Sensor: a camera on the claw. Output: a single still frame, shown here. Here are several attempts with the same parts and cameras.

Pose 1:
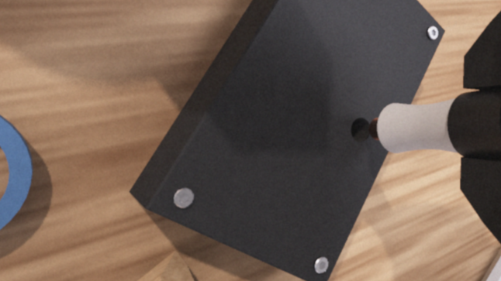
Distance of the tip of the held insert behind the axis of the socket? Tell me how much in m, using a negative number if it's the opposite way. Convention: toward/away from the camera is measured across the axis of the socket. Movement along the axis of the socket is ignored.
+0.002
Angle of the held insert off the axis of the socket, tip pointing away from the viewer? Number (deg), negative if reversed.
0

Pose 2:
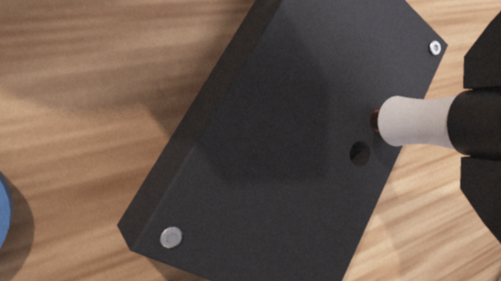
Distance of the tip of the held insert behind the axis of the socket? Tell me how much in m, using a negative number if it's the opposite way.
+0.005
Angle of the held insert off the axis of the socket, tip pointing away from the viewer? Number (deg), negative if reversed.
0
